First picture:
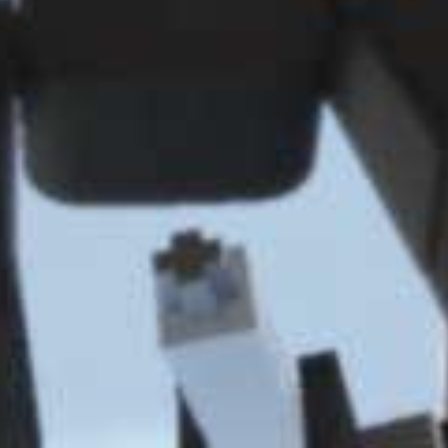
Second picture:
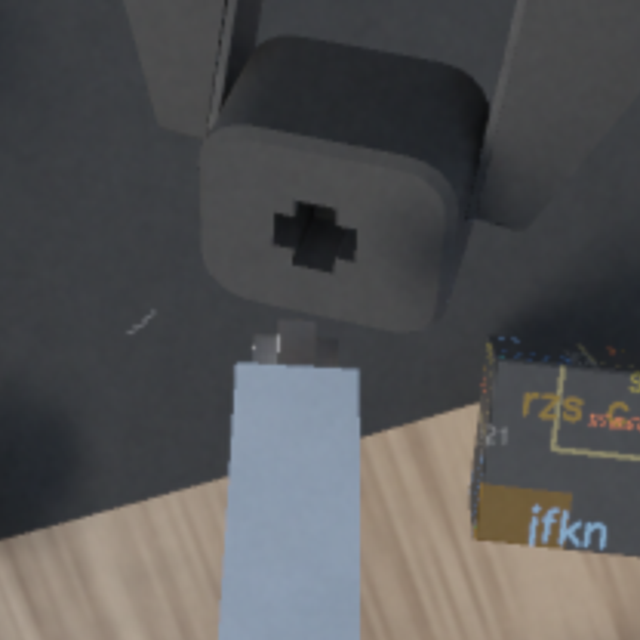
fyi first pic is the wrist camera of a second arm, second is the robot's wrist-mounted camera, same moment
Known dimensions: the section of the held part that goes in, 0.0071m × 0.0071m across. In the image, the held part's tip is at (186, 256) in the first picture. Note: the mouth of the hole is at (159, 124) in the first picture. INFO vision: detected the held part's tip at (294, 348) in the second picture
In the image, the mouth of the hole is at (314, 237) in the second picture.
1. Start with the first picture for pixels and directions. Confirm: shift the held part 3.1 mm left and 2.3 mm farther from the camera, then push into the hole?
Not yet. Swing the held part's rear end 15° left, pivoting on its tip. Turn it 3° counterclockwise, as seen from its rear end. Then make that move, and slide it straight in.
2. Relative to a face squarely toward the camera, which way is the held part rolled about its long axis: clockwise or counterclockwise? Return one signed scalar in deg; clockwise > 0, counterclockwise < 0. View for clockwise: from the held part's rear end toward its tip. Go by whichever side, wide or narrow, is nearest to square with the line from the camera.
-12
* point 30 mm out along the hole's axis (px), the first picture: (152, 311)
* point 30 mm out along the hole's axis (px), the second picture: (211, 473)
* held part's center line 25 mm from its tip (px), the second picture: (287, 591)
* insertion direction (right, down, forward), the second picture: [0.36, -0.65, 0.67]
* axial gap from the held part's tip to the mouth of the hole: 16.8 mm
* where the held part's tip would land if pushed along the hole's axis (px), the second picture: (346, 223)
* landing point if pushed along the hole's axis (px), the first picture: (194, 142)
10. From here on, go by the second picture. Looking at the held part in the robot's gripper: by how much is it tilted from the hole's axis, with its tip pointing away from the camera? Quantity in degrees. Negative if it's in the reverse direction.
3
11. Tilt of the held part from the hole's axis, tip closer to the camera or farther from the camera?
farther
